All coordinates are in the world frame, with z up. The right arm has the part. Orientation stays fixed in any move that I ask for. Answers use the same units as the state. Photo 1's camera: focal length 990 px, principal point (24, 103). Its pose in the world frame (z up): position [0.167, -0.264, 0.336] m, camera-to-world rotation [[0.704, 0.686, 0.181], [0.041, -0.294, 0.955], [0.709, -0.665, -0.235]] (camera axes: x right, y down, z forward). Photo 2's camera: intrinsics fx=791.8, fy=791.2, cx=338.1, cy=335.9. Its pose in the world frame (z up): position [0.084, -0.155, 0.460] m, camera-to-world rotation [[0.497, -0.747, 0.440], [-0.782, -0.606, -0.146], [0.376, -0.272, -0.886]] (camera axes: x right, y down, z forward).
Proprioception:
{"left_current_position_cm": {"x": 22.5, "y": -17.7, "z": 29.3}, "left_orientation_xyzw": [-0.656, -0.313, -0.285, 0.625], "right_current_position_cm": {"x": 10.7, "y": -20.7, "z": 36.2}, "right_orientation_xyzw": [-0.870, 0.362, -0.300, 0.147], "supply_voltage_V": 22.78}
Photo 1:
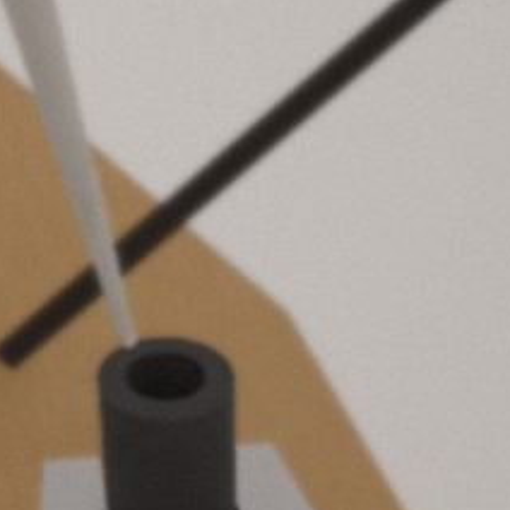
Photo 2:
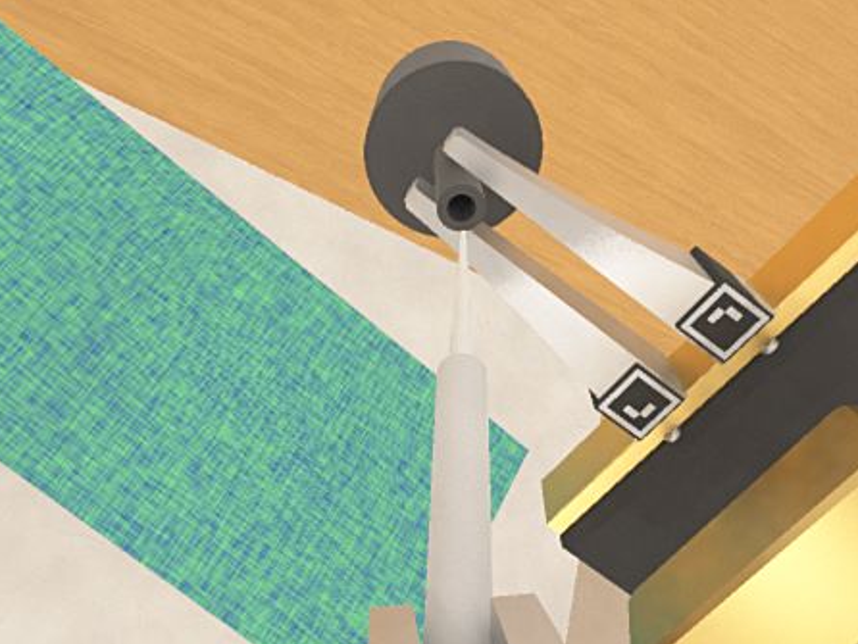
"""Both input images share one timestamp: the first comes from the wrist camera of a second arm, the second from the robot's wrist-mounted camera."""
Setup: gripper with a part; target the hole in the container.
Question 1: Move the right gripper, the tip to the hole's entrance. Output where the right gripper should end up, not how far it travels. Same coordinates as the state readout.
{"x": 11.3, "y": -20.4, "z": 36.1}
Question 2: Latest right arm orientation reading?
[-0.870, 0.362, -0.300, 0.147]
